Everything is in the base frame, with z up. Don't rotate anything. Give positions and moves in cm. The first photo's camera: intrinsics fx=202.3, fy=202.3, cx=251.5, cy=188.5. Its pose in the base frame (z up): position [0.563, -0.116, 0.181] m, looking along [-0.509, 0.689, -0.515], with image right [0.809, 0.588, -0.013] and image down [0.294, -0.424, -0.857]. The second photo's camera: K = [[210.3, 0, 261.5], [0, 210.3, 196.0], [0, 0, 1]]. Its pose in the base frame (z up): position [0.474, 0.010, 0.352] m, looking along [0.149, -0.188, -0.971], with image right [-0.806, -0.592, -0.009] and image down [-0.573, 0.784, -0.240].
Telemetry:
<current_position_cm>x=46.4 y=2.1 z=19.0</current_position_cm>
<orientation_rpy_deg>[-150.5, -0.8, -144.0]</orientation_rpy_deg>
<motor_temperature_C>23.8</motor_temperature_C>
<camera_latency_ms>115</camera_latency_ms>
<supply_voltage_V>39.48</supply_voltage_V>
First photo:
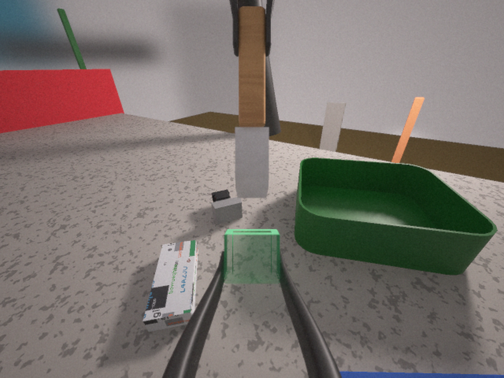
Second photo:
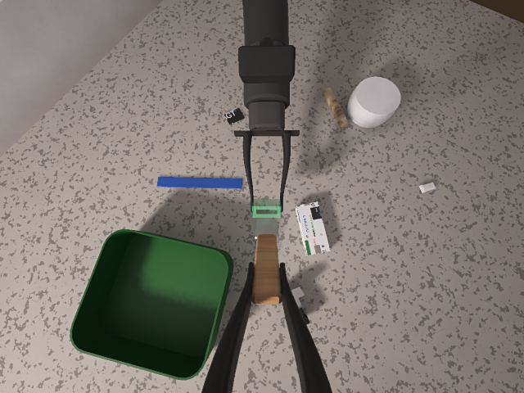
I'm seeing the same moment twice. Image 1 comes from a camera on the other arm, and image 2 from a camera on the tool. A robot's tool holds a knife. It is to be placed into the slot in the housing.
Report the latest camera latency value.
115 ms
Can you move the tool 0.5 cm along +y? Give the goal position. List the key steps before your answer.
Now at x=46.4 y=2.1 z=19.0
Move by x=0.0 y=0.5 z=0.0
x: 46.4 + 0.0 = 46.4
y: 2.1 + 0.5 = 2.6
z: 19.0 + 0.0 = 19.0
=> x=46.4 y=2.6 z=19.0
